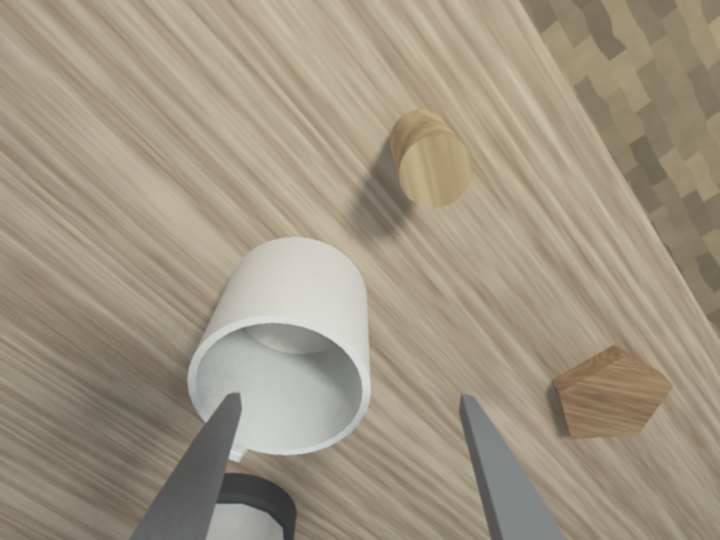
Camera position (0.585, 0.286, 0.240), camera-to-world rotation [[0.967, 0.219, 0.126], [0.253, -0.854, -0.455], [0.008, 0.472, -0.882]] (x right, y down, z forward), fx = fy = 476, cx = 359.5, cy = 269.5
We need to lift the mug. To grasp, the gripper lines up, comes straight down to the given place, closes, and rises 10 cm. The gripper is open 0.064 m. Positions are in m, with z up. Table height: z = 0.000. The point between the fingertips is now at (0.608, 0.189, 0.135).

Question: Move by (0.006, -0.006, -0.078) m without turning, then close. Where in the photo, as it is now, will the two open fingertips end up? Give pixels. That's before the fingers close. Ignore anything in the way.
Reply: (289, 286) and (433, 288)

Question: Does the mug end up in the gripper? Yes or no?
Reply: No
